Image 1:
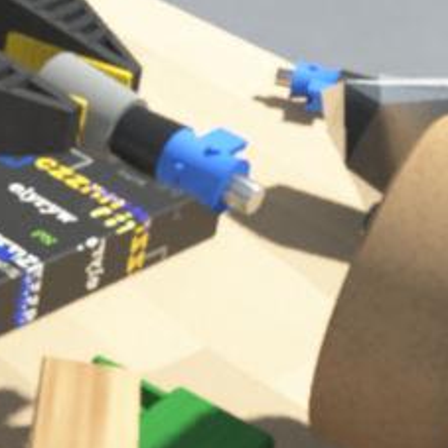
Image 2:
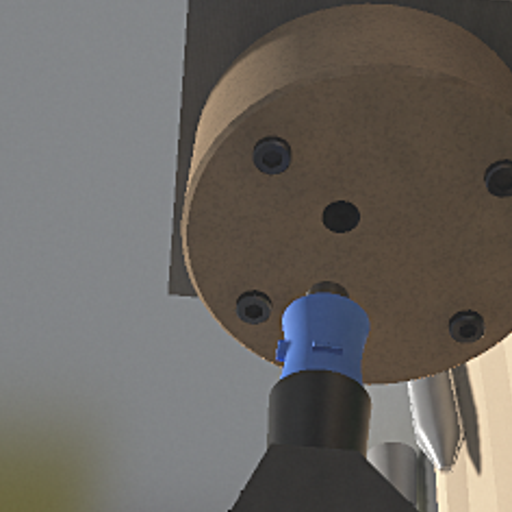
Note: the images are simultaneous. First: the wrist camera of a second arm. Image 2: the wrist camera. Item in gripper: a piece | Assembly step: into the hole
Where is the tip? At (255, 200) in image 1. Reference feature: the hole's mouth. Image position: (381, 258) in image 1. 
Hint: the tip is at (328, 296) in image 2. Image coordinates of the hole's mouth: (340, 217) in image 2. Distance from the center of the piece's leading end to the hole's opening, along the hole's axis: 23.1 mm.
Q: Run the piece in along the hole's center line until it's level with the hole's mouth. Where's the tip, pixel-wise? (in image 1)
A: (381, 248)
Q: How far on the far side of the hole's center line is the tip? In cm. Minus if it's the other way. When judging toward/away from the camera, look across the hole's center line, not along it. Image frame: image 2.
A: -0.30
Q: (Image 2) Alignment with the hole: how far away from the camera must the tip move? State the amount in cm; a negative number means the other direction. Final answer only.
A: 0.30
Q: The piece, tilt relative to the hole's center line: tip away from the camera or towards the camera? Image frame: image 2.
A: Towards
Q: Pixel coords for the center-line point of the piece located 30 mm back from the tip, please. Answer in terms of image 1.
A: (122, 127)
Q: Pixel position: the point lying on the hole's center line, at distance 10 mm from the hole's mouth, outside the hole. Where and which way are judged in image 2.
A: (343, 255)
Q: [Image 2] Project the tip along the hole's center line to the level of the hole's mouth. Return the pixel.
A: (323, 201)
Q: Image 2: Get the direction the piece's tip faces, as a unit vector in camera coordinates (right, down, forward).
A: [0.08, -0.58, 0.81]
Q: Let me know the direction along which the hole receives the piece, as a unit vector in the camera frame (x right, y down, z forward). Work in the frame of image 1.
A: [0.81, 0.35, -0.47]
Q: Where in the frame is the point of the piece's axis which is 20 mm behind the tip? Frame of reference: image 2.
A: (318, 420)
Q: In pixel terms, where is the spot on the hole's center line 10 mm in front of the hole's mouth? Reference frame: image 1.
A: (326, 236)
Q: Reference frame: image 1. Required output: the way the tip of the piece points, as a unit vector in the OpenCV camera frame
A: [0.71, 0.46, -0.53]
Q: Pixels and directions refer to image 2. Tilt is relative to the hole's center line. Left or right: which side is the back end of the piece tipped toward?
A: Left
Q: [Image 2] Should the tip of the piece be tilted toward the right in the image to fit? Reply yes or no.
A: no
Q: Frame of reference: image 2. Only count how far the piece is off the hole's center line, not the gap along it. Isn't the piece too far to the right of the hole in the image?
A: No
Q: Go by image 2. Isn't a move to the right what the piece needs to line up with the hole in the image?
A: Yes
